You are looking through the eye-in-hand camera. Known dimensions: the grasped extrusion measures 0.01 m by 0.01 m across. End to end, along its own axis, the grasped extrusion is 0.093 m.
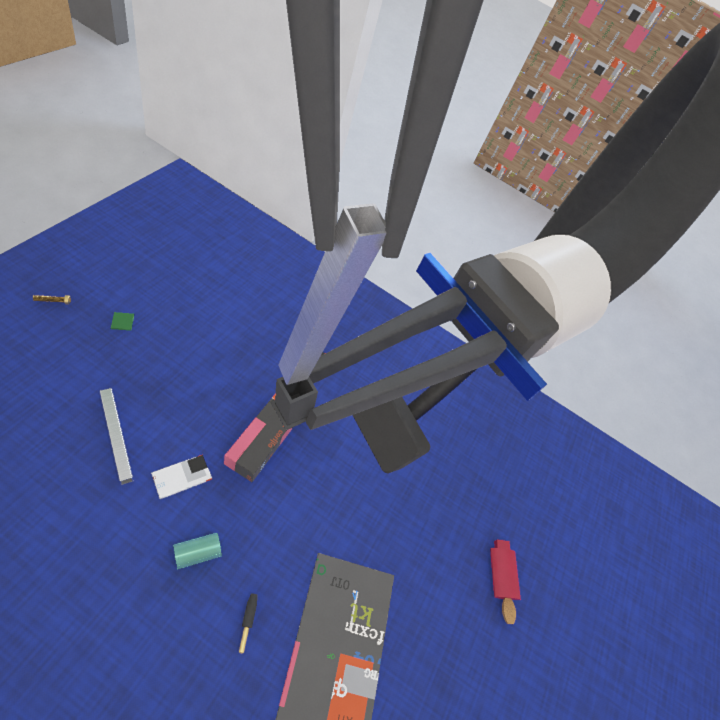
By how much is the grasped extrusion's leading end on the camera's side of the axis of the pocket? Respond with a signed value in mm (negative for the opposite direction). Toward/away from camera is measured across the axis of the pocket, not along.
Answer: -2.8
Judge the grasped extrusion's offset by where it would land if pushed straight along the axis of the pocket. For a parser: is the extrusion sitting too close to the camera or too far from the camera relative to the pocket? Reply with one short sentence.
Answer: It is too far from the camera.
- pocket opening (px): (297, 385)
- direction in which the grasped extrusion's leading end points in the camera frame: [-0.33, 0.45, 0.83]
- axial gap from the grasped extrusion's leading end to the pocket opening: 6.5 mm
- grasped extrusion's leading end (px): (293, 371)
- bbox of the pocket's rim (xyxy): [280, 371, 313, 399]
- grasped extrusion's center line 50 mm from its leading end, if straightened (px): (303, 295)
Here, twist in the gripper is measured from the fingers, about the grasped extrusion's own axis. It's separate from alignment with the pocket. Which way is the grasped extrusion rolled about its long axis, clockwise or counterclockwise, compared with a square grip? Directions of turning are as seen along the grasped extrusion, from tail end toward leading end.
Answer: counterclockwise
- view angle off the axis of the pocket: 29 deg
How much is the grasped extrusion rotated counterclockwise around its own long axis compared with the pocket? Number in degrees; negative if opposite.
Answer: -5
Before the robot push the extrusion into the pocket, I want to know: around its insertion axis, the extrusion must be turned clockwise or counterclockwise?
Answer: Counterclockwise
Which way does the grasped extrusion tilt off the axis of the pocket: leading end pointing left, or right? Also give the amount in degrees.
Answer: left, 9 deg
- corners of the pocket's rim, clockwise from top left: (280, 380), (302, 371), (313, 390), (292, 399)
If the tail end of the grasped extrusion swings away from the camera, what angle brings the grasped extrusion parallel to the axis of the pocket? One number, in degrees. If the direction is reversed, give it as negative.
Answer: 4
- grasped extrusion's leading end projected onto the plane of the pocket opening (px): (292, 379)
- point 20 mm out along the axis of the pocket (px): (300, 360)
